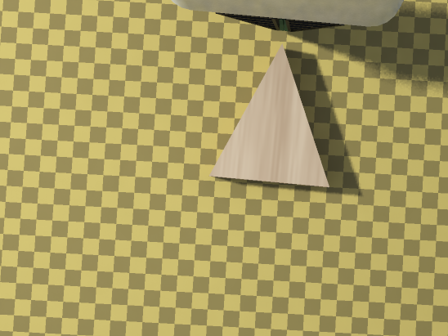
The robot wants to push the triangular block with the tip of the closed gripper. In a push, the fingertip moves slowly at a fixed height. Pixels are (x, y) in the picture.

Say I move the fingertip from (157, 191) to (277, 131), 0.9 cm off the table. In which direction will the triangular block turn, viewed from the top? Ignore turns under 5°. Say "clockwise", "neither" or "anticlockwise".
anticlockwise
